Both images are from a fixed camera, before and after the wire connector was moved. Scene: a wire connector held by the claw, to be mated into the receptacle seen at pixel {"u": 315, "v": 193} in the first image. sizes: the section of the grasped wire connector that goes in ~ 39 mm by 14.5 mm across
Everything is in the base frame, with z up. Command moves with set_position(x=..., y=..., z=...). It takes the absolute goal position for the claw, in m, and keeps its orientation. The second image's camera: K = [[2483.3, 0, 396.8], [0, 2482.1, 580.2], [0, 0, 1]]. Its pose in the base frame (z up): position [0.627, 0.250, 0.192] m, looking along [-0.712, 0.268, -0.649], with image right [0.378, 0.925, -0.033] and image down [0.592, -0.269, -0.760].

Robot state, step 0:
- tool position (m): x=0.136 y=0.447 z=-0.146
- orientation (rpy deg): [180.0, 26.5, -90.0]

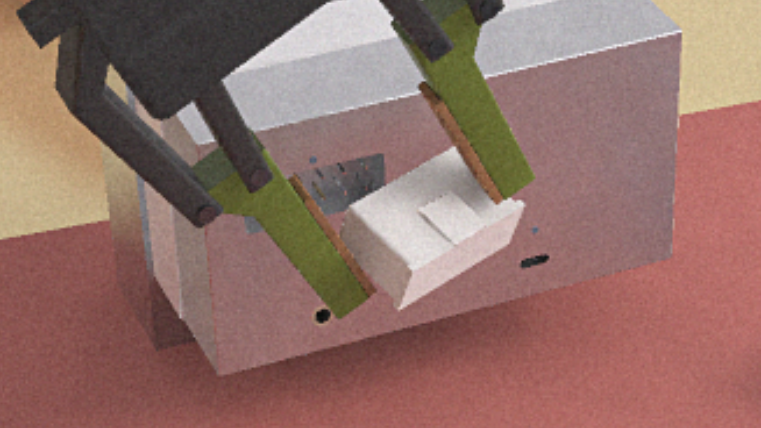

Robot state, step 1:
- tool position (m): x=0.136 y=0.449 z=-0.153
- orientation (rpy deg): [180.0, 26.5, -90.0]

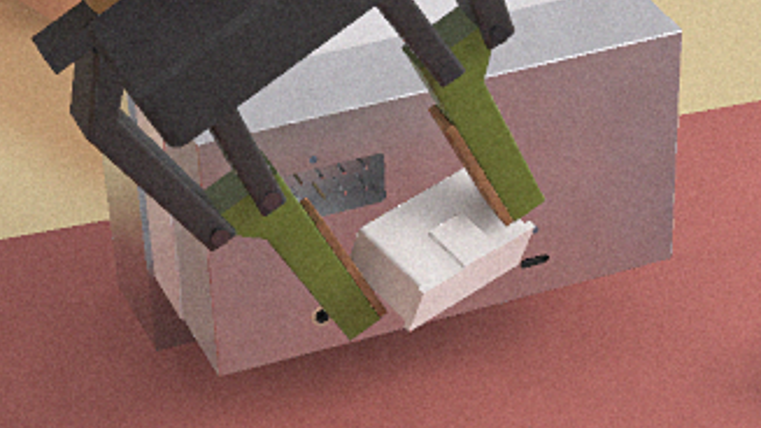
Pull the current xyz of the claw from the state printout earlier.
x=0.136 y=0.449 z=-0.153
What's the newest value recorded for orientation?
[180.0, 26.5, -90.0]
